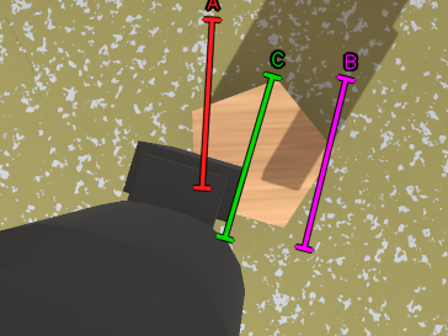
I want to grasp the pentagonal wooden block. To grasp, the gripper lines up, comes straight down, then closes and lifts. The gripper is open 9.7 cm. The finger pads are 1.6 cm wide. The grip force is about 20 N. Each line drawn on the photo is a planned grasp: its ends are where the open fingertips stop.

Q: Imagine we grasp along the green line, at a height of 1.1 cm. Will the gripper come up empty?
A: No.
